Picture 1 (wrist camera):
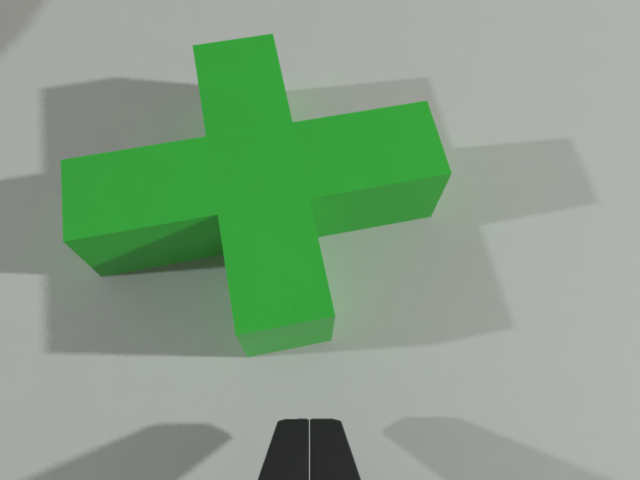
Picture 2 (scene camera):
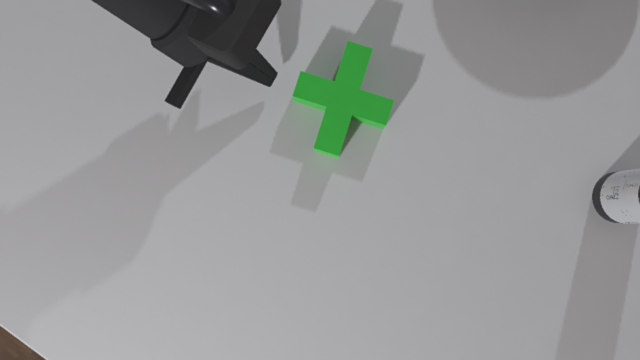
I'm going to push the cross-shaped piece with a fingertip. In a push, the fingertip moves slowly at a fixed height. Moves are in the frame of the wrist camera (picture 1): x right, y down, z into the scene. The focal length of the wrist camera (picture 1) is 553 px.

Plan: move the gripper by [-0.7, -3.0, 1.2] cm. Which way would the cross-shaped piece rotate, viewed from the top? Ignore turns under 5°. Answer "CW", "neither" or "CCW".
neither

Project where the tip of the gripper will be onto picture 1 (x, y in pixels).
[279, 282]

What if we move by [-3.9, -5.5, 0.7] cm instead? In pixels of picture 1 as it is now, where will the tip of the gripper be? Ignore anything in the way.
[140, 172]

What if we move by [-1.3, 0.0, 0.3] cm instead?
[249, 419]

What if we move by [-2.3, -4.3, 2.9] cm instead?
[223, 228]
